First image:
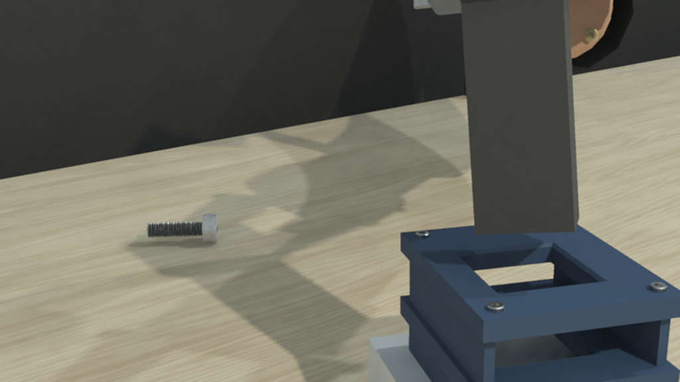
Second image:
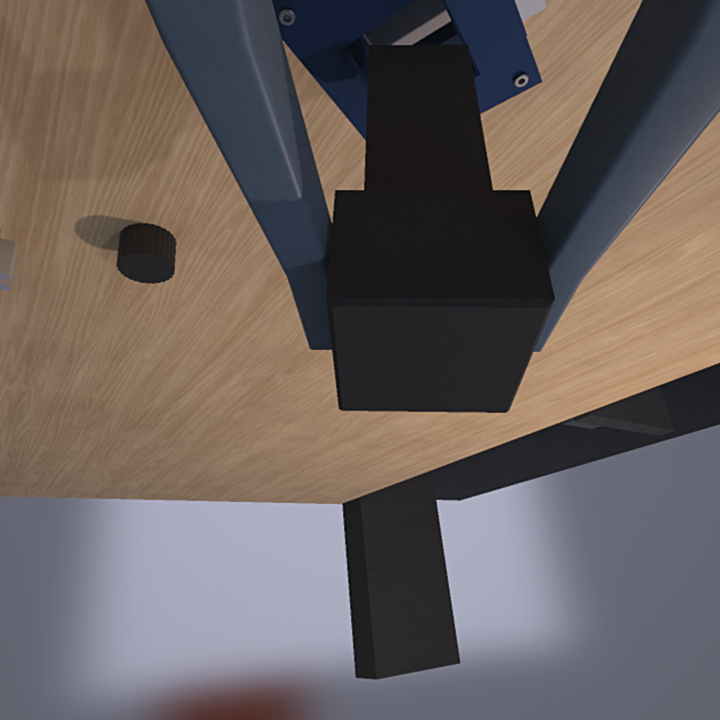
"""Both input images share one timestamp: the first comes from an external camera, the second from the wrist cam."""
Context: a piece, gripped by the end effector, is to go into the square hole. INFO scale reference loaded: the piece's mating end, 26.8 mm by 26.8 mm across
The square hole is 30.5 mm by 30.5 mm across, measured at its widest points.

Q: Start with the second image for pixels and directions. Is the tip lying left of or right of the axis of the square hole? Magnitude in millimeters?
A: left, 0.2 mm
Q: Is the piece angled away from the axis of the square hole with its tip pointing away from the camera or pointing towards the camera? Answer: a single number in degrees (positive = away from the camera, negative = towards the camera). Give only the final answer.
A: 11
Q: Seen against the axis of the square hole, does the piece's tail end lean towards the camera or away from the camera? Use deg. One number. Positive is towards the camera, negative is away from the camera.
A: 11
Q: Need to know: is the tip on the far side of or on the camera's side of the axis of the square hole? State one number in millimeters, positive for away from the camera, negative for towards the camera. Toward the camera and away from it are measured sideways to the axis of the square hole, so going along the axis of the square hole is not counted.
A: 0.1
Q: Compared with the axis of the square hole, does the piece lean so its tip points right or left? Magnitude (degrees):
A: right, 4°
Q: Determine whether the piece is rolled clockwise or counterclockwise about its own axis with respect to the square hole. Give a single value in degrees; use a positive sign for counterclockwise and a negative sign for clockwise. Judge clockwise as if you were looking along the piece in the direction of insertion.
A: -31
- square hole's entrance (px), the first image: (527, 266)
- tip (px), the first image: (528, 226)
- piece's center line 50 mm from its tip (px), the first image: (519, 49)
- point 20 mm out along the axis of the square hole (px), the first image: (530, 200)
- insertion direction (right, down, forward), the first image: [0.01, 0.96, 0.29]
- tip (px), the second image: (415, 92)
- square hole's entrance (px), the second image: (410, 63)
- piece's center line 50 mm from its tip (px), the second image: (421, 207)
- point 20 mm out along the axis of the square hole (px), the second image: (419, 111)
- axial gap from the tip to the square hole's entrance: 12.4 mm
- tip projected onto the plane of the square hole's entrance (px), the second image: (410, 63)
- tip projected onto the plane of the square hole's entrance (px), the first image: (526, 266)
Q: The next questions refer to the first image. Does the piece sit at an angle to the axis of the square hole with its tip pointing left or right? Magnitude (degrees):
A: right, 6°
